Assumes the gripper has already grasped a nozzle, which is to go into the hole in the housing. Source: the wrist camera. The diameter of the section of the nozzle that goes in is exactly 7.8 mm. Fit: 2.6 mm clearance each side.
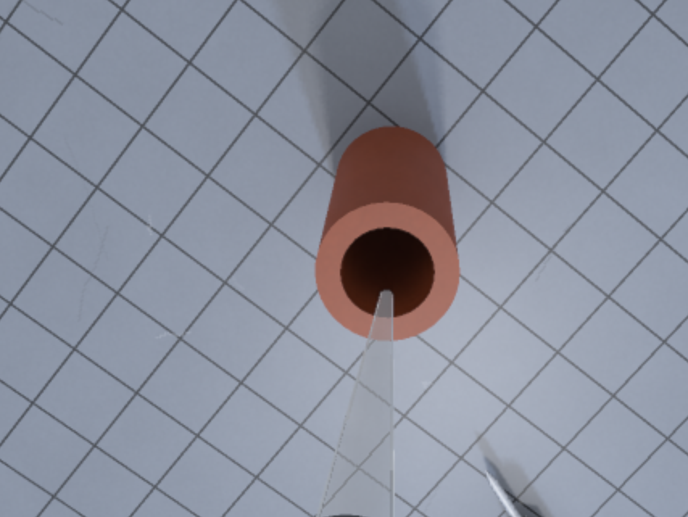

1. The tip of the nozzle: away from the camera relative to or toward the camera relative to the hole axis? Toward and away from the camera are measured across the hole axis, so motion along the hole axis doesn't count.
Toward
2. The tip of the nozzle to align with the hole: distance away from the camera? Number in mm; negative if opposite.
+3.1
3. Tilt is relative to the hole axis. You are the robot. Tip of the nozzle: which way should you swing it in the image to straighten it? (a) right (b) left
b
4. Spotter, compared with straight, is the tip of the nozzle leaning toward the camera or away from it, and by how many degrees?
Toward the camera, 8°
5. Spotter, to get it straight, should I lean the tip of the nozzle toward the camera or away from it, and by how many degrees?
Away from the camera, 8°
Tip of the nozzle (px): (386, 295)
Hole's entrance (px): (387, 273)
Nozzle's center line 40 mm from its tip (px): (360, 486)
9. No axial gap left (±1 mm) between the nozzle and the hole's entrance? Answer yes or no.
No
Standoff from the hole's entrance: 19.5 mm
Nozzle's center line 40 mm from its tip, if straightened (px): (380, 432)
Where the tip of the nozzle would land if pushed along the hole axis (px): (388, 251)
